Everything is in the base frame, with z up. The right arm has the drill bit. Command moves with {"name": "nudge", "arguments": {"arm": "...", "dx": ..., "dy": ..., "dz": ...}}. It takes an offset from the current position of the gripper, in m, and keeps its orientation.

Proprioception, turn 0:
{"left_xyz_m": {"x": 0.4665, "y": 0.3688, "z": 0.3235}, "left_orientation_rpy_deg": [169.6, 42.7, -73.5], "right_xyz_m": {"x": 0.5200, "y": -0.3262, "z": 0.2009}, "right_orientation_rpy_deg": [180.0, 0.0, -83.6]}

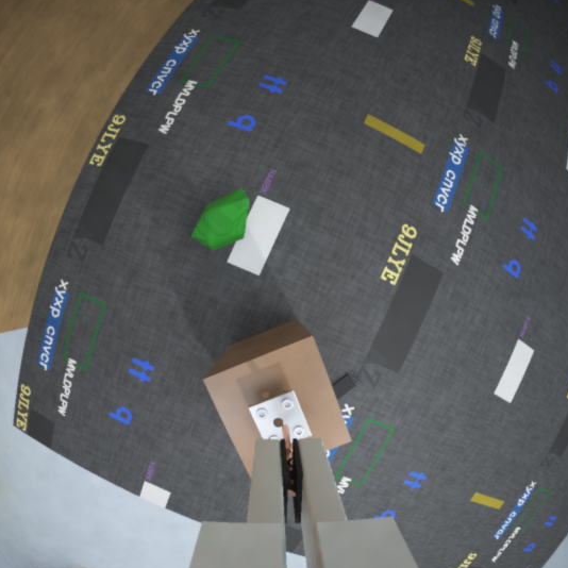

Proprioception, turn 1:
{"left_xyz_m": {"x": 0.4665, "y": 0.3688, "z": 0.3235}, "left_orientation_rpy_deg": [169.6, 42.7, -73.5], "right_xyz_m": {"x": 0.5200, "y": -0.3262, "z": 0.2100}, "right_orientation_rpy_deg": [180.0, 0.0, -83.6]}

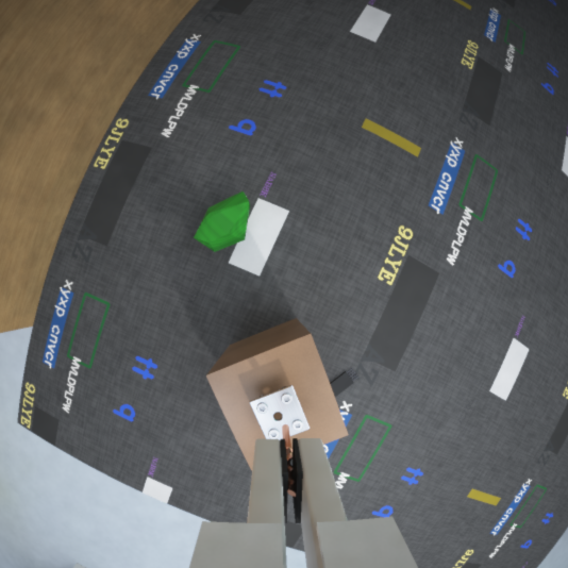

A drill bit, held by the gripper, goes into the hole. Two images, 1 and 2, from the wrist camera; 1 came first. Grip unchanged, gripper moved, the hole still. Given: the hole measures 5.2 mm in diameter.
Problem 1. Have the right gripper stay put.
{"name": "nudge", "arguments": {"arm": "right", "dx": 0.0000, "dy": 0.0000, "dz": 0.0000}}
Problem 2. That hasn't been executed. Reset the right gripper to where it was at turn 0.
{"name": "nudge", "arguments": {"arm": "right", "dx": 0.0000, "dy": 0.0000, "dz": -0.0091}}
